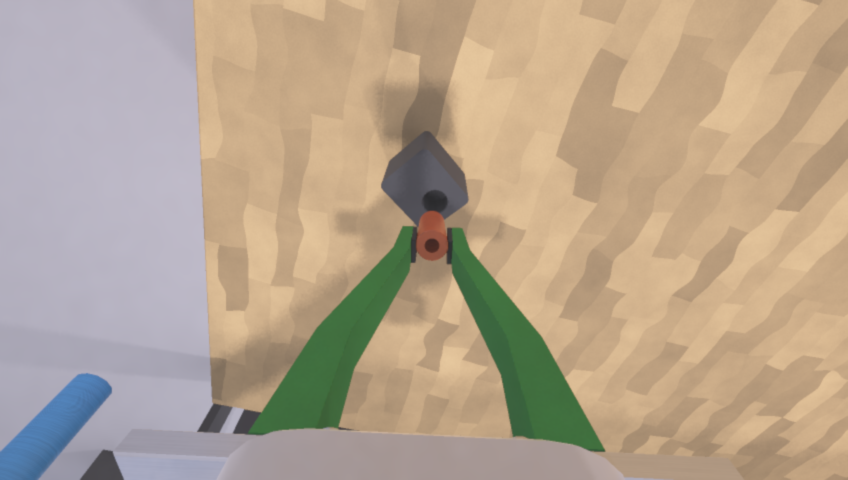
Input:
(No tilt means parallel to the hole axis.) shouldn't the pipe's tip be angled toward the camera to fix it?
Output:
yes
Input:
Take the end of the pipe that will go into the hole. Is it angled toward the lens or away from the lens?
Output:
Away from the lens
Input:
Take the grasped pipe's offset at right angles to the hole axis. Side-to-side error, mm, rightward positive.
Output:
-1.4 mm
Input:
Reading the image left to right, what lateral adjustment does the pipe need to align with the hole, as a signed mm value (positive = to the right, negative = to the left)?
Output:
+1.4 mm
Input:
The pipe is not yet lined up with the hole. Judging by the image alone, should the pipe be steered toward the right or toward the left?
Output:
Toward the right
